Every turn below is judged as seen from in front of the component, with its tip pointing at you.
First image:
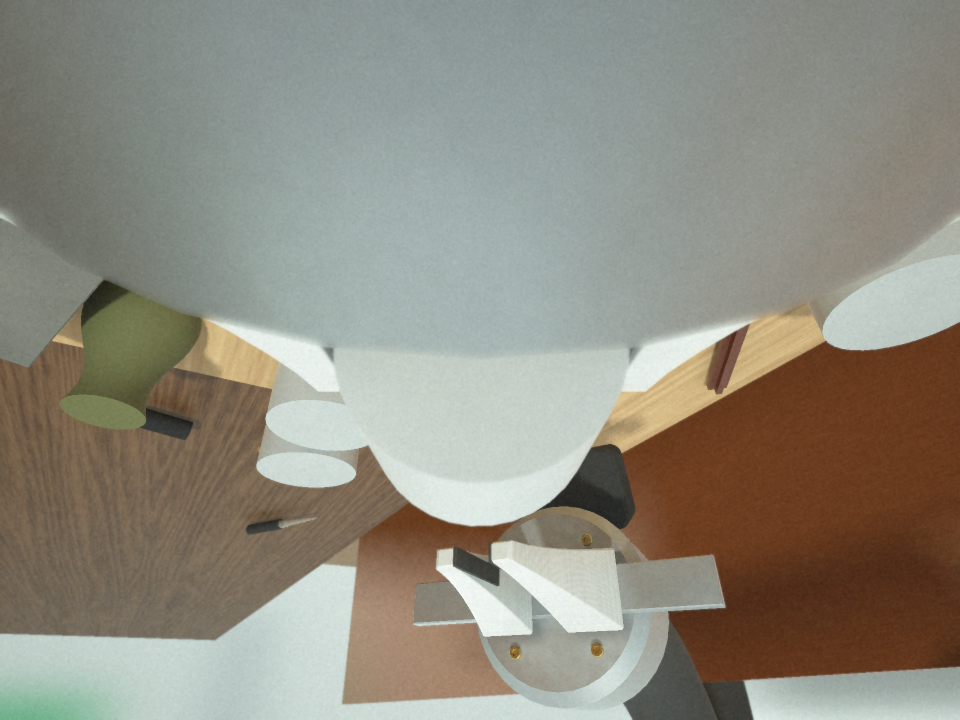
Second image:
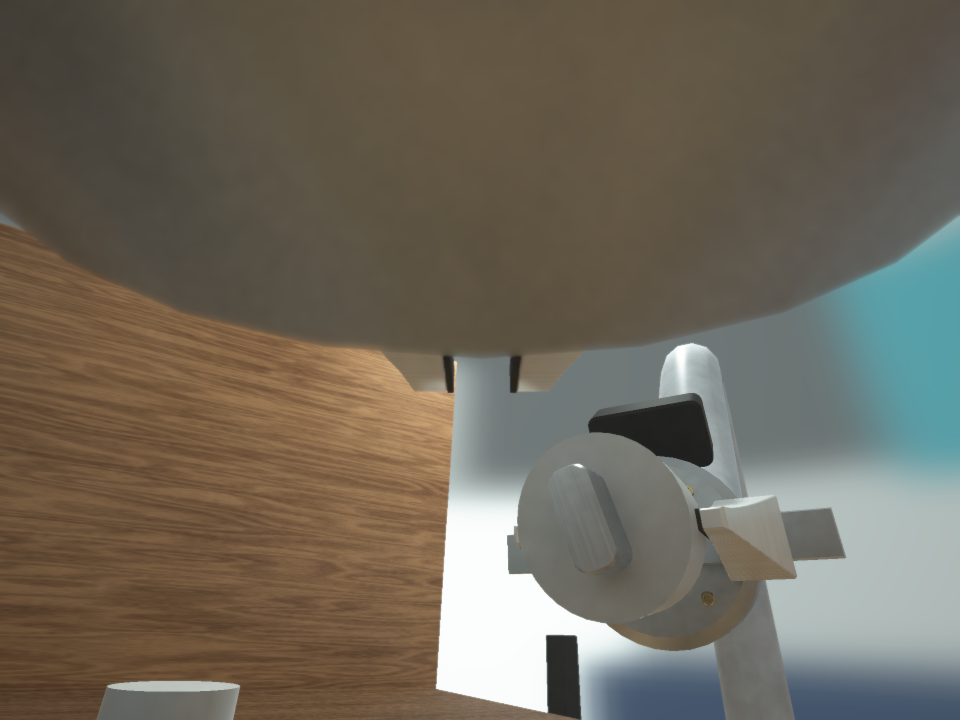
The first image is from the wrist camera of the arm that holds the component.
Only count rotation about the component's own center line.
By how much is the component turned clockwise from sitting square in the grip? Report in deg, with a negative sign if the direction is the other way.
-15

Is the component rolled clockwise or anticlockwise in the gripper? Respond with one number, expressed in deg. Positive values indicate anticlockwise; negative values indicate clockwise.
15

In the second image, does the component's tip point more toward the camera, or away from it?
toward
